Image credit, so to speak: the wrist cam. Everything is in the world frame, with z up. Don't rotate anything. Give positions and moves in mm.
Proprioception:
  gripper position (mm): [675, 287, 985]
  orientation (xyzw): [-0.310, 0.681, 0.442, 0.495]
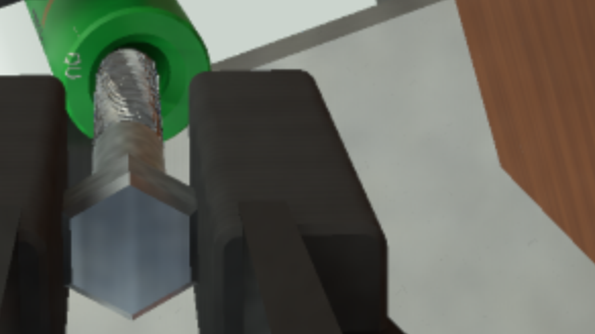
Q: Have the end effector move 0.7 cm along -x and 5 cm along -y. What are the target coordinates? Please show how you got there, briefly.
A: Now at [675, 287, 985]
Move by [-7, -50, 0]
x: 675 - 7 = 668
y: 287 - 50 = 237
z: 985 + 0 = 985
=> [668, 237, 985]
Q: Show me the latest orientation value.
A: [-0.310, 0.681, 0.442, 0.495]
